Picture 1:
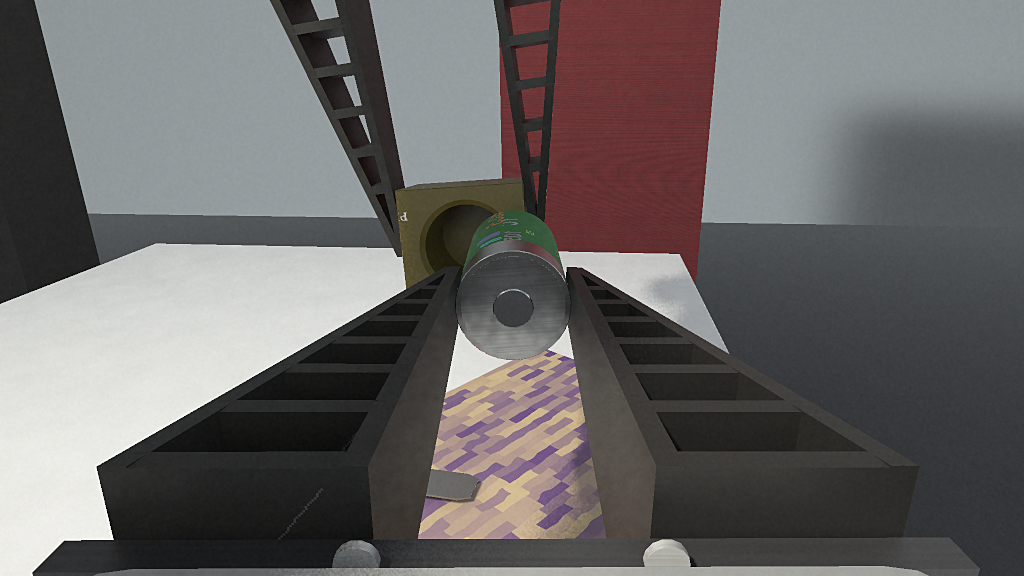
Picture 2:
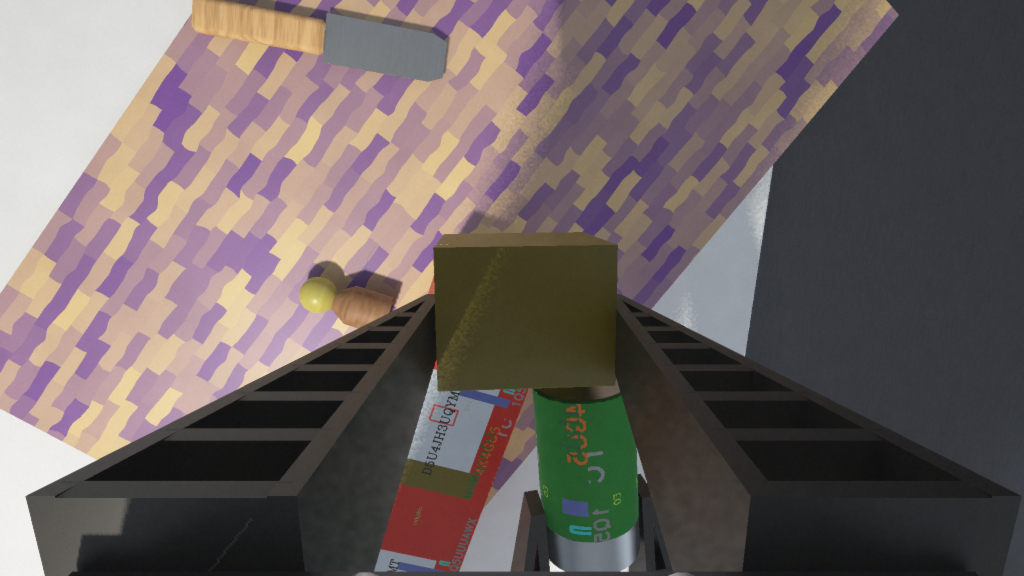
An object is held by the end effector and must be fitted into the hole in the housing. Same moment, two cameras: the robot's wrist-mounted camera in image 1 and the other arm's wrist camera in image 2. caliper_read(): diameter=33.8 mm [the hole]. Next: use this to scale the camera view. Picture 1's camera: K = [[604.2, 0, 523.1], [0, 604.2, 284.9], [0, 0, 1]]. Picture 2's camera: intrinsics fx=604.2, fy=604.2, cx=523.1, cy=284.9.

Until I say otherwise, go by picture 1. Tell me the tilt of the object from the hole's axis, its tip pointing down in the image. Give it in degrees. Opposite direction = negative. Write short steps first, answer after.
Tip at (513, 253)
50 mm back along its center line: (513, 295)
If it were straight, that would be at (500, 282)
The difference has a component of 12.5 px down in the image
At about 3.25 px/mm, that's 12.5 / 3.25 = 3.8 mm
Its back end leans asin(3.8 / 50) = 4° that way, so its tip points up in the image
So: -4
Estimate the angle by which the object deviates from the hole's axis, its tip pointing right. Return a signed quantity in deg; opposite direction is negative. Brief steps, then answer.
Tip at (513, 253)
50 mm back along its center line: (513, 295)
If it were straight, that would be at (500, 282)
The difference has a component of 12.8 px right
At about 3.33 px/mm, that's 12.8 / 3.33 = 3.8 mm
Its back end leans asin(3.8 / 50) = 4° that way, so its tip points left
So: -4
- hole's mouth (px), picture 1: (466, 248)
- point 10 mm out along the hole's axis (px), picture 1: (462, 252)
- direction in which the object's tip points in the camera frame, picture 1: [-0.01, -0.30, 0.95]
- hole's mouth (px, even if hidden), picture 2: (525, 364)
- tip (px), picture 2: (582, 381)
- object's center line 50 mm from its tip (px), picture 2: (590, 516)
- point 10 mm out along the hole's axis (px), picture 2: (525, 395)
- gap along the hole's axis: 6.5 mm
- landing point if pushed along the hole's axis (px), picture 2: (582, 361)
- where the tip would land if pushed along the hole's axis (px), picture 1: (514, 250)
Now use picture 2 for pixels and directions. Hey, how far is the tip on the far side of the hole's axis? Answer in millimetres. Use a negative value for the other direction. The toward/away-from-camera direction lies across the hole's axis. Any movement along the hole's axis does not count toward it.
4.2
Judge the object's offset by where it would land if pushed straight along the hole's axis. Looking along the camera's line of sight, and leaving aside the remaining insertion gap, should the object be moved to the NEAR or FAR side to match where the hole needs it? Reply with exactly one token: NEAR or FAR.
NEAR
